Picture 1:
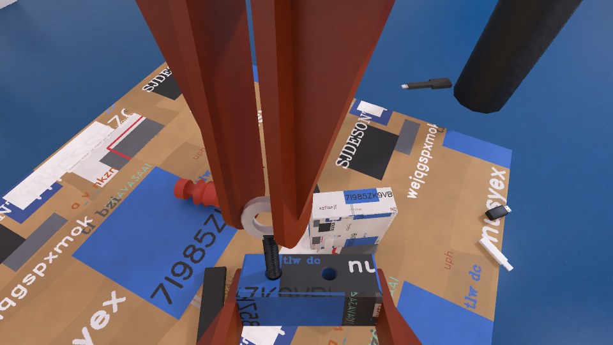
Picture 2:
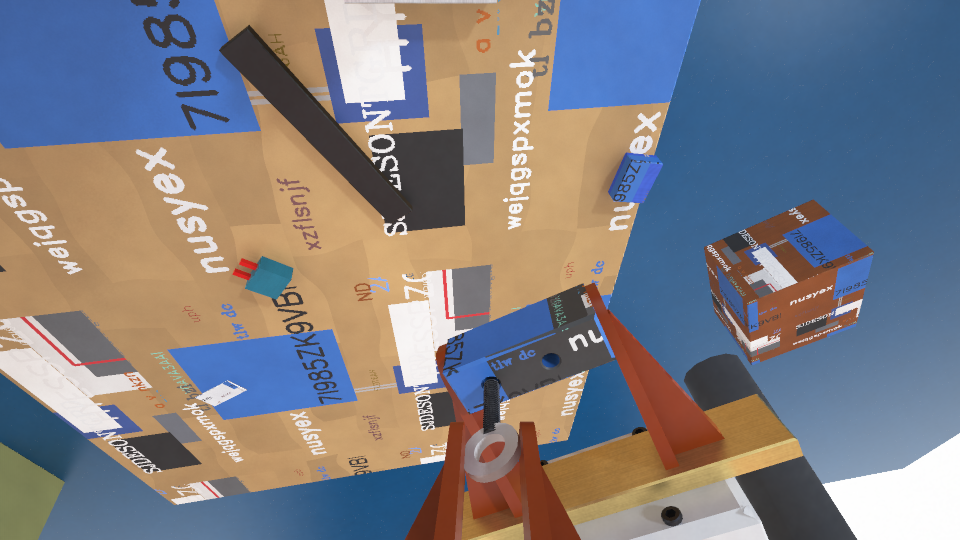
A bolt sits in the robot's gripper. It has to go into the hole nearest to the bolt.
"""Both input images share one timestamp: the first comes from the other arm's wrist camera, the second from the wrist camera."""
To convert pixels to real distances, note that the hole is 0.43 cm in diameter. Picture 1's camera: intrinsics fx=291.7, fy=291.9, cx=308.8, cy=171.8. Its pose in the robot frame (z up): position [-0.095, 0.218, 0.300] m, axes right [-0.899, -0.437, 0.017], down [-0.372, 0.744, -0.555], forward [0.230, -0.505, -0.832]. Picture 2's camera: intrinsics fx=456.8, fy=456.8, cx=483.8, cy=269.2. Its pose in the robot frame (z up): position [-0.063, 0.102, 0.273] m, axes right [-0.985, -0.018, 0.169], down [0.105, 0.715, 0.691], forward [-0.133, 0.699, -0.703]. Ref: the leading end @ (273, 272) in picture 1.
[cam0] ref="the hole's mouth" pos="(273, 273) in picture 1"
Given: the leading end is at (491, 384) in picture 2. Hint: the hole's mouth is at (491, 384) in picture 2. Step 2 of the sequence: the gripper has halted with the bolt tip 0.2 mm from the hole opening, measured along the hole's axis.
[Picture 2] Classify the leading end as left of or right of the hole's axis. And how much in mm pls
Right, 0.1 mm

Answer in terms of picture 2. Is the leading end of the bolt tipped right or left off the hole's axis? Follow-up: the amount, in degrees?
0°

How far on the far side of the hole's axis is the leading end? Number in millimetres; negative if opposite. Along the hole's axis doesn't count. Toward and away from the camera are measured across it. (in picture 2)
0.0
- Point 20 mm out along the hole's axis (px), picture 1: (267, 223)
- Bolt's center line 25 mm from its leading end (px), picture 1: (266, 207)
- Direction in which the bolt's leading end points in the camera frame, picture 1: [0.00, 0.82, 0.57]
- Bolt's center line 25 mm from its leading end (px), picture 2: (492, 466)
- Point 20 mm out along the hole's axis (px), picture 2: (491, 446)
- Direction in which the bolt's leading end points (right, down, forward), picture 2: [0.01, -0.43, 0.90]
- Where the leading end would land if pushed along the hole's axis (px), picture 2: (491, 384)
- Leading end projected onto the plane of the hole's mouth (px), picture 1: (273, 273)

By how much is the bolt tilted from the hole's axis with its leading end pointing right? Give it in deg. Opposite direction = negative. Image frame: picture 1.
0
